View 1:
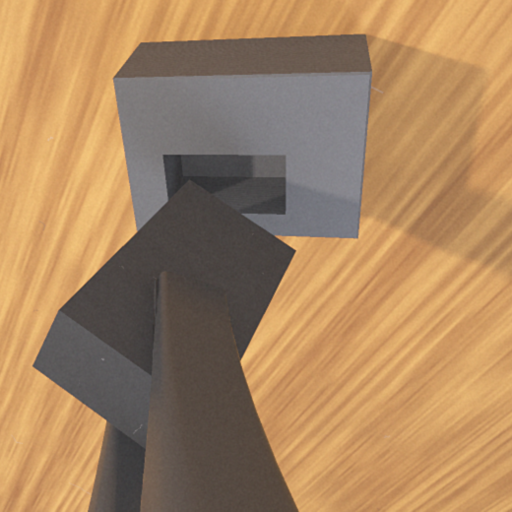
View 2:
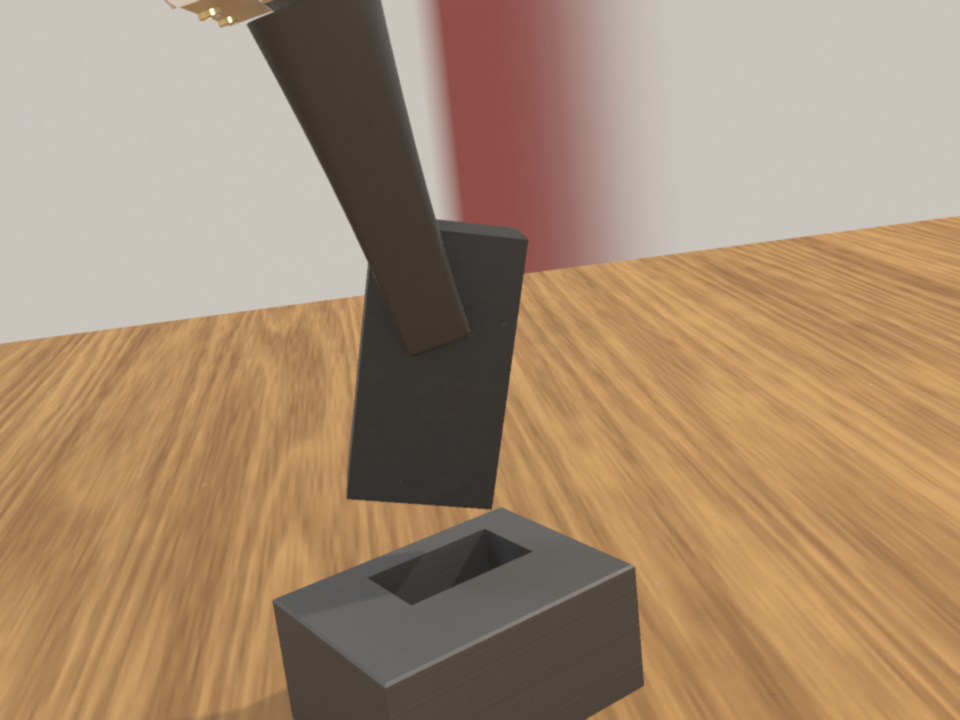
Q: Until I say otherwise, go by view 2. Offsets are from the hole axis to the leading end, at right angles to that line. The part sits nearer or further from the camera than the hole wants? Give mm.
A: Further, 4.1 mm.

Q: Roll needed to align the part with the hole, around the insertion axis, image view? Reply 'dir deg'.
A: ccw 30

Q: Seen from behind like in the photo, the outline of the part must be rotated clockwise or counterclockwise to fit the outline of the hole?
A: counterclockwise

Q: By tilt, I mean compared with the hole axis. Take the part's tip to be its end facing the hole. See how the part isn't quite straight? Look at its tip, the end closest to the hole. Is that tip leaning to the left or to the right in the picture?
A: Left

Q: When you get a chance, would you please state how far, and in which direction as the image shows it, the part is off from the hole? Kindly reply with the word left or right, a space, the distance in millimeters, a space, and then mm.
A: left 5.9 mm

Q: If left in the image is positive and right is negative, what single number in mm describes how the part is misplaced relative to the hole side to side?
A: +5.9 mm

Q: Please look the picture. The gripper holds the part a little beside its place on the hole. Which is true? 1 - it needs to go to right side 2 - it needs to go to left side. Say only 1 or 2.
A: 1
